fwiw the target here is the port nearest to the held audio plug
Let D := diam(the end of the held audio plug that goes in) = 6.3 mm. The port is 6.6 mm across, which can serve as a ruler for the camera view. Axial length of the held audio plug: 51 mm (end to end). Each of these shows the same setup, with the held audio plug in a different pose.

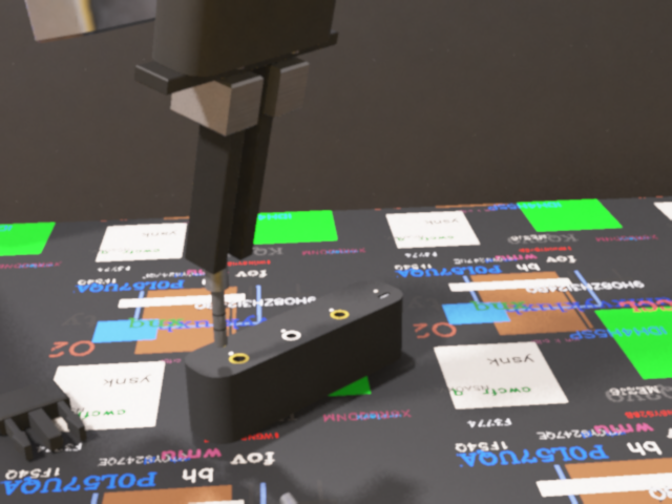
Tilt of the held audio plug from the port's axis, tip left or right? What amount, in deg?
0 degrees
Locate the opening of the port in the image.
x=239, y=358
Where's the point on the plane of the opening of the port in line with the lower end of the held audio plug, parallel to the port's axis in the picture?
x=222, y=365
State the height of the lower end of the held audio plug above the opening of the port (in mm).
10.7 mm

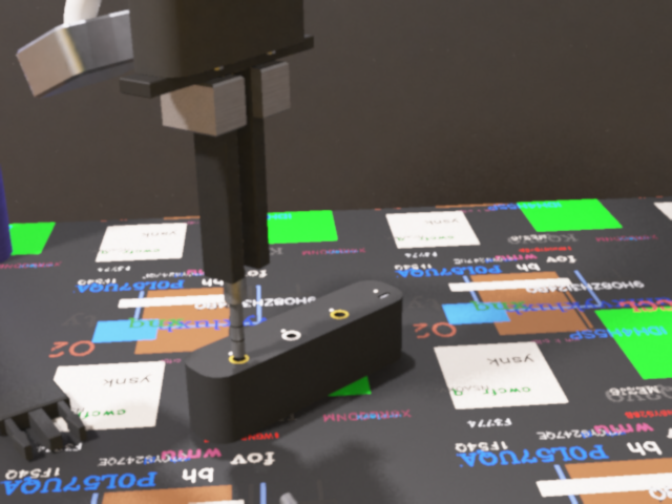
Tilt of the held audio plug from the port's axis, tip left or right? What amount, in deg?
0 degrees
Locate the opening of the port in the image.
x=239, y=358
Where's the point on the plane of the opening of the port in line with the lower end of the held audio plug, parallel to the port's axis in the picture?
x=239, y=358
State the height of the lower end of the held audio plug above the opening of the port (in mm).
1.4 mm

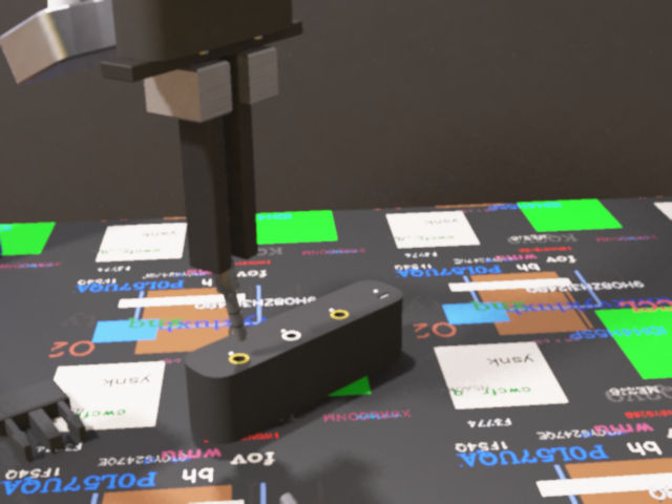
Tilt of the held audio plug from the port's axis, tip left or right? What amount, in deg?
Right, 9 degrees
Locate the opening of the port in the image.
x=239, y=358
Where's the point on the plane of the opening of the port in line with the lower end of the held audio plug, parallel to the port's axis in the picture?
x=242, y=357
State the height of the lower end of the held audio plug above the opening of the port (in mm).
10.1 mm

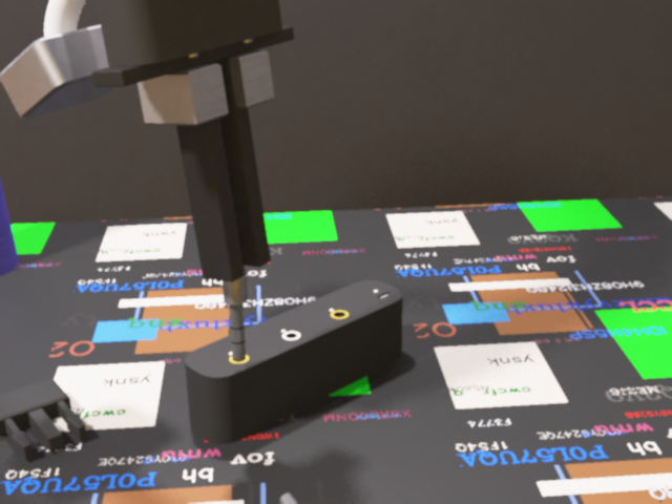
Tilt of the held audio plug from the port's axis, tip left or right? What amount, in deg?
0 degrees
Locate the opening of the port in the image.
x=239, y=358
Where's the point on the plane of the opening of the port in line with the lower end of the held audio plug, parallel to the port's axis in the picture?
x=239, y=370
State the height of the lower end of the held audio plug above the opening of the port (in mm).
6.3 mm

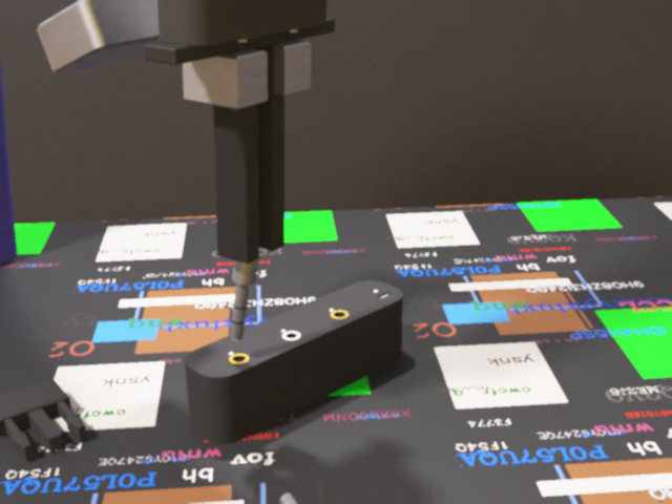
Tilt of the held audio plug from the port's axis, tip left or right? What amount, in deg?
Left, 10 degrees
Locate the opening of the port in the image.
x=239, y=358
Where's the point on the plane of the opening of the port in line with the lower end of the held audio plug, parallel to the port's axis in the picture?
x=237, y=360
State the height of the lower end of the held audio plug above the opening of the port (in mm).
11.5 mm

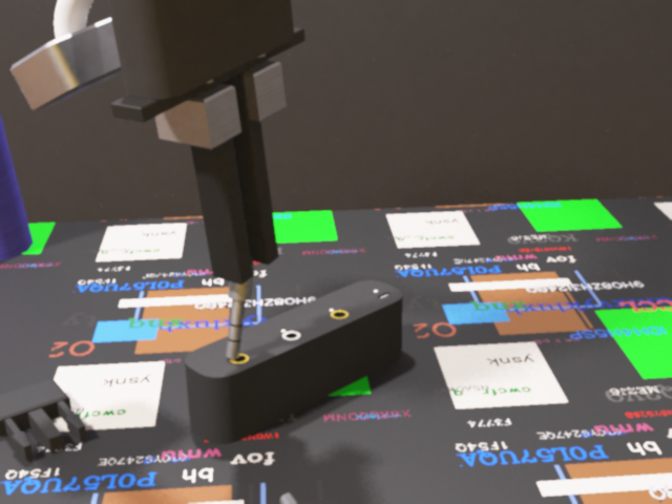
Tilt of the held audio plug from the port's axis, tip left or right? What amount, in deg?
Left, 10 degrees
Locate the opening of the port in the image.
x=239, y=358
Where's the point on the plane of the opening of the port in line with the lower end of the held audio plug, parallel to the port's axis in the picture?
x=232, y=359
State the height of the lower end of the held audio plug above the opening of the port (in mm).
0.7 mm

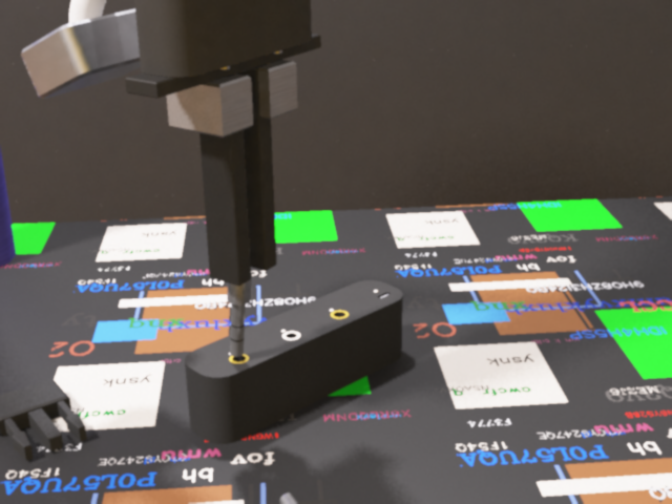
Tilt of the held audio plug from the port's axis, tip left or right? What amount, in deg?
Left, 5 degrees
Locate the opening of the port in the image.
x=239, y=358
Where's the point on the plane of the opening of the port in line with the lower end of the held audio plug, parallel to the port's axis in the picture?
x=236, y=360
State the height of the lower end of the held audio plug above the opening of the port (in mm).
3.0 mm

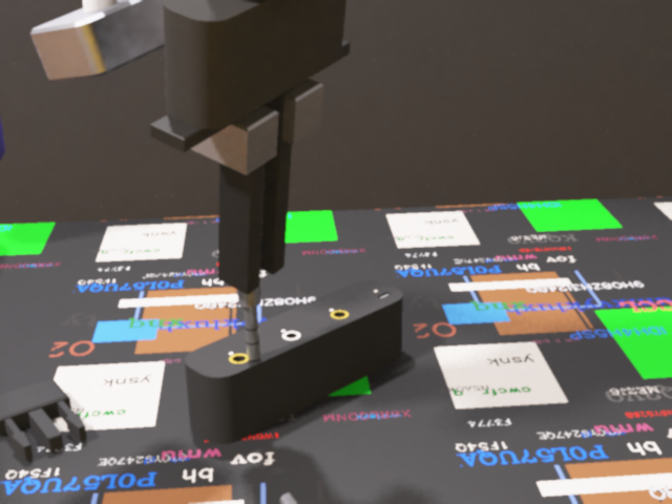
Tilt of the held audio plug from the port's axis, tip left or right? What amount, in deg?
Right, 1 degree
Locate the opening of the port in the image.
x=239, y=358
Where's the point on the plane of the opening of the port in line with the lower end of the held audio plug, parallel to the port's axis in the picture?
x=254, y=359
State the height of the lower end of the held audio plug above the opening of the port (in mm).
0.7 mm
